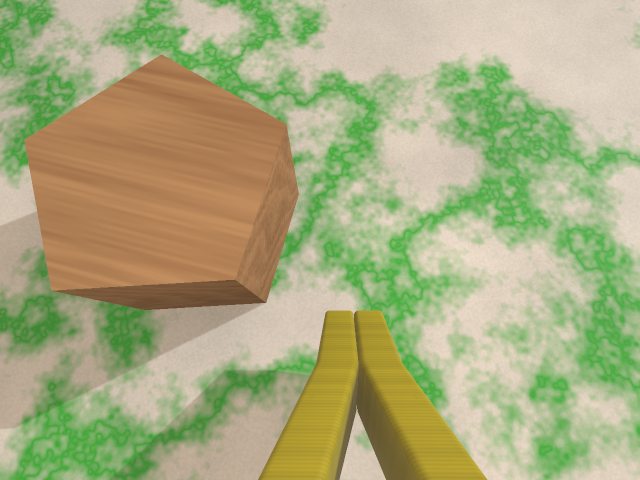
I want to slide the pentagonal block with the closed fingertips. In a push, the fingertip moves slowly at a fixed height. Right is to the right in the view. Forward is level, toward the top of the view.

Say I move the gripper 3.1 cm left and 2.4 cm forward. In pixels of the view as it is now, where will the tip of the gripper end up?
(239, 247)

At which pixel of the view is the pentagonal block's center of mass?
(185, 204)

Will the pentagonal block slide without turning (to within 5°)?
Yes
